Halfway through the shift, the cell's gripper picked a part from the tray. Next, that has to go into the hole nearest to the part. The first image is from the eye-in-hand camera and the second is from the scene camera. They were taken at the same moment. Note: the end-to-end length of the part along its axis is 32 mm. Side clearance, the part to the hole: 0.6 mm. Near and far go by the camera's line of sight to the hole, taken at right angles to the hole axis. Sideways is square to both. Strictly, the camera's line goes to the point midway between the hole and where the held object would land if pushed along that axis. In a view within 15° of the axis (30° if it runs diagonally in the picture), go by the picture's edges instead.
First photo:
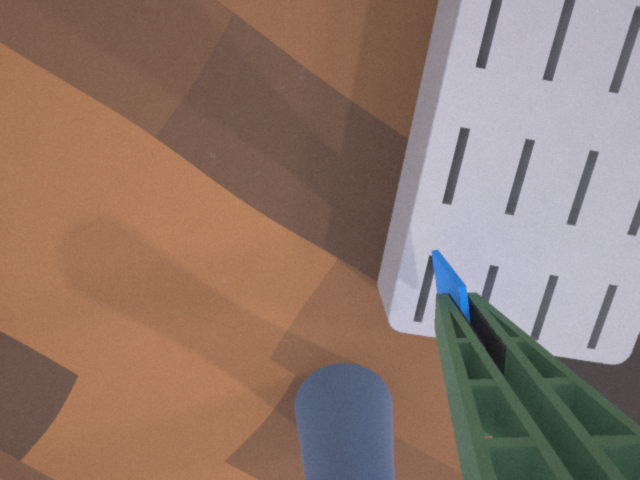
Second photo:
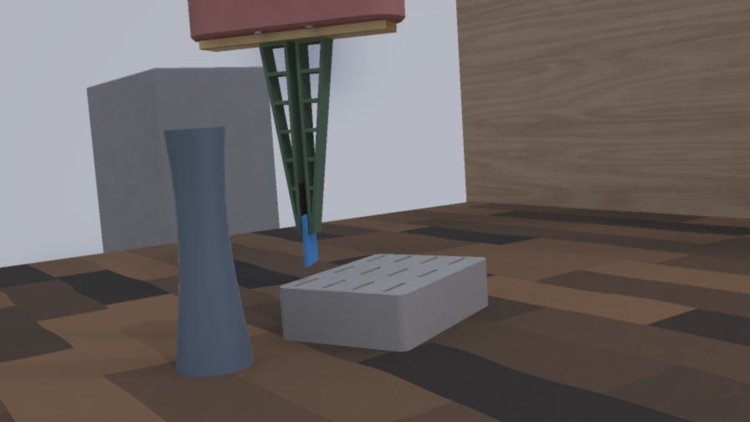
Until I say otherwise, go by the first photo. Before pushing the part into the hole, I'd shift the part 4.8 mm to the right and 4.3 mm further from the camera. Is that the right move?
No. That move goes the wrong way. Twist the part 20.5 degrees clockwise, as seen from its rear end. Move the part 4.8 mm to the left and 4.3 mm further from the camera. Then slide it straight in.

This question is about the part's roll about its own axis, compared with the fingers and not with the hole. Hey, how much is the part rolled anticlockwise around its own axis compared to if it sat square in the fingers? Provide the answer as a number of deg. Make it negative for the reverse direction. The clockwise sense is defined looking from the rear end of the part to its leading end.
+9.7
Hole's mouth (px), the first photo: [425, 289]
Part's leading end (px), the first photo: [439, 284]
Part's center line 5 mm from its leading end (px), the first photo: [442, 290]
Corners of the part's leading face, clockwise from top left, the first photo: [431, 250], [437, 249], [446, 317], [440, 318]
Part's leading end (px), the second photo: [311, 263]
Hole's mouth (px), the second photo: [306, 282]
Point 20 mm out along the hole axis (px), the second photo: [303, 251]
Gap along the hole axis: 10.8 mm
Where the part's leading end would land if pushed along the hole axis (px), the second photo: [312, 280]
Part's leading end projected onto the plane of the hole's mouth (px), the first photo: [431, 273]
